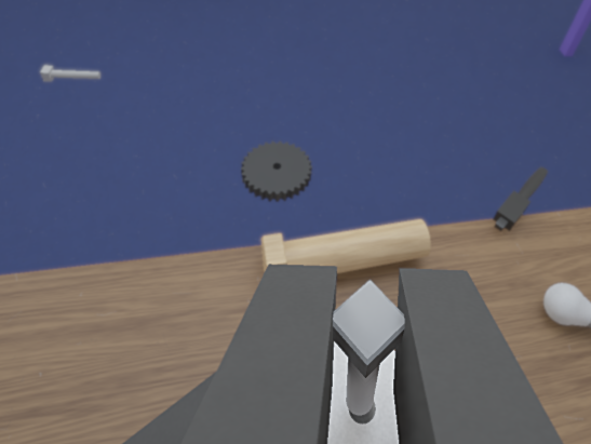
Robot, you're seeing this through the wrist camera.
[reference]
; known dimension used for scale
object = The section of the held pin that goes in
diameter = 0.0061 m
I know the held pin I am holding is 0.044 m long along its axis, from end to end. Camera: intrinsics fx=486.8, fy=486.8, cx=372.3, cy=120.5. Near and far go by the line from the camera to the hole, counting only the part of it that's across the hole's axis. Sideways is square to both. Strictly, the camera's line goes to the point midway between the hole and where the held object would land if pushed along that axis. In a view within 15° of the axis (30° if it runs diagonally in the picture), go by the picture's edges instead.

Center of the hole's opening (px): [362, 408]
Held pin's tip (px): [359, 399]
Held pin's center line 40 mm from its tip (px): [367, 327]
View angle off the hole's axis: 16°
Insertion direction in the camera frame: [-0.18, 0.69, 0.71]
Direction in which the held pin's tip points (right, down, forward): [-0.05, 0.70, 0.71]
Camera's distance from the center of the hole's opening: 13.0 cm
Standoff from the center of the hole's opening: 6.4 mm
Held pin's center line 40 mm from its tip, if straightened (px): [398, 330]
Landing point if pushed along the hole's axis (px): [355, 407]

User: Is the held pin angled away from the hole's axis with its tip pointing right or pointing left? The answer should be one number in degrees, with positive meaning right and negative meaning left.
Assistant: 6

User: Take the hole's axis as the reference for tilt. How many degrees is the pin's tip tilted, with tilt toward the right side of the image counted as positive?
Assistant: 6°

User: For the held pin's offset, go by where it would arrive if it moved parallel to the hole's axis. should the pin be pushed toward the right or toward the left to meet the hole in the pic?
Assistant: toward the right

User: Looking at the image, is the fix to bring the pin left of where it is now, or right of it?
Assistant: The fix is to bring it right.
